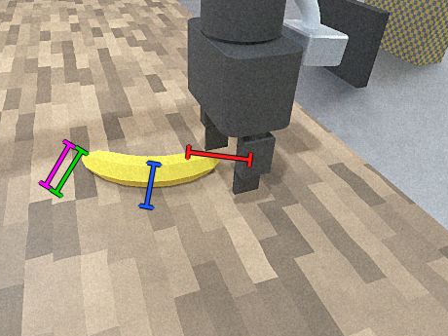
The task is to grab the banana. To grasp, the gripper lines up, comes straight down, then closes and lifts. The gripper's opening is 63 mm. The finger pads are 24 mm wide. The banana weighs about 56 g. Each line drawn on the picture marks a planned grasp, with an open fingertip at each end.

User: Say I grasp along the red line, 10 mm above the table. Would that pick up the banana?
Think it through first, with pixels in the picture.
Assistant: Open fingertips: [188, 152] and [250, 159]
Way in: clear.
The fingers overlap it by 10 mm from their tips.
They meet a corner or a slope.
That's too steep for friction to hold.
Answer: No.
